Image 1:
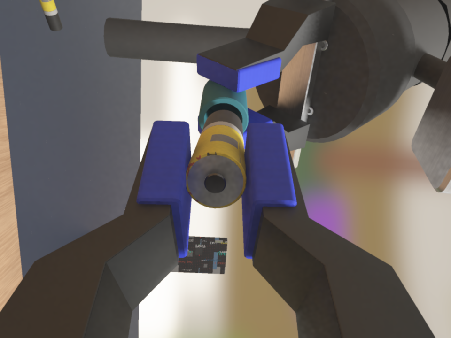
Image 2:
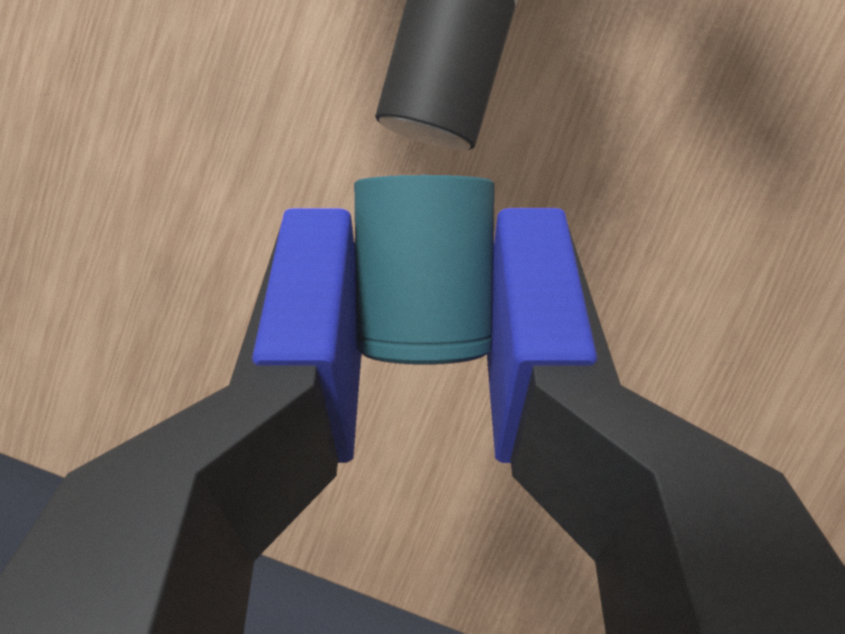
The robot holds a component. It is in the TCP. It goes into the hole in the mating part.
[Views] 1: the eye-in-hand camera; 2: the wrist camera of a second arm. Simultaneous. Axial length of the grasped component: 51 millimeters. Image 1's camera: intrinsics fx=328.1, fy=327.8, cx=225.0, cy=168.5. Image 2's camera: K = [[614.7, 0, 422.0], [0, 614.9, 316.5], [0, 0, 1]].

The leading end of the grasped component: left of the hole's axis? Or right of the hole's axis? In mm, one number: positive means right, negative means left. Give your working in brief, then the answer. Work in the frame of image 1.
Tip at (223, 128), hole at (223, 120)
Gap along the axis ≈ 6.2 mm
Pushed straight in, it lands at (223, 120)
Its miss has a component of 0.4 px right
Scale that way ≈ 2.58 px/mm
Offset = 0.4 / 2.58 = 0.2 mm
=> 0.2

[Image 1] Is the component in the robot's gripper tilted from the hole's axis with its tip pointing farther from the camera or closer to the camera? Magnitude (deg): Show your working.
Tip at (223, 128)
50 mm back along its center line: (215, 181)
If it were straight, that would be at (219, 229)
The difference has a component of 41.7 px closer to the camera
At about 3.04 px/mm, that's 41.7 / 3.04 = 13.7 mm
Its tail end leans asin(13.7 / 50) = 16° that way, so its tip points farther from the camera
=> farther, 16 degrees

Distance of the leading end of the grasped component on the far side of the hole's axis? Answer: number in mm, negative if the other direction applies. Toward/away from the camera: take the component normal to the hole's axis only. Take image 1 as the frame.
0.0

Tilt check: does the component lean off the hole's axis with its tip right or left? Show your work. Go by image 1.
Tip at (223, 128)
50 mm back along its center line: (215, 181)
If it were straight, that would be at (219, 229)
The difference has a component of 6.0 px left
At about 4.17 px/mm, that's 6.0 / 4.17 = 1.4 mm
Its tail end leans asin(1.4 / 50) = 2° that way, so its tip points right
=> right
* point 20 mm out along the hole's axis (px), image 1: (222, 149)
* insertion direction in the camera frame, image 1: [0.01, -0.60, 0.80]
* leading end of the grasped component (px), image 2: (424, 135)
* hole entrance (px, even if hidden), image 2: (424, 181)
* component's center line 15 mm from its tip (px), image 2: (455, 25)
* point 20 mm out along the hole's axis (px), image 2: (424, 29)
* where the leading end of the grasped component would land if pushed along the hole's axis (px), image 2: (424, 181)

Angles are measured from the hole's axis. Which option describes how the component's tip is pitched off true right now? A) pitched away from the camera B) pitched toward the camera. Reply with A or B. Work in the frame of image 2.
B
